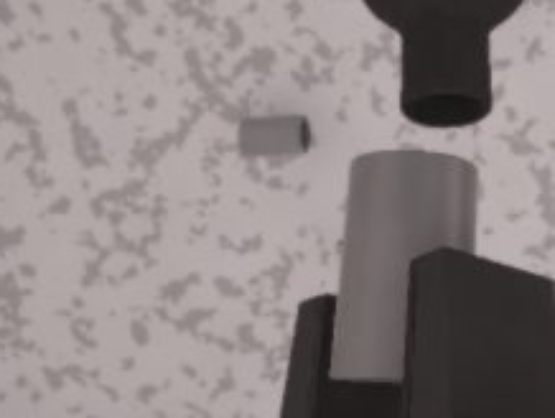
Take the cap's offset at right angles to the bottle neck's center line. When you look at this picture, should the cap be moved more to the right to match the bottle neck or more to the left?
right
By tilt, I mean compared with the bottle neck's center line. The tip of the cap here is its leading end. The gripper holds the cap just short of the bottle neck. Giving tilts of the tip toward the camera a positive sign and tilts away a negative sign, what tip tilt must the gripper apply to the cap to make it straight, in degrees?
-8°
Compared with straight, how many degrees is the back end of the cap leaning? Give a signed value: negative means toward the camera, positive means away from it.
+8°
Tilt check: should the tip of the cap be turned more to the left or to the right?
left
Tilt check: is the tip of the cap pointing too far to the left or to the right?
right
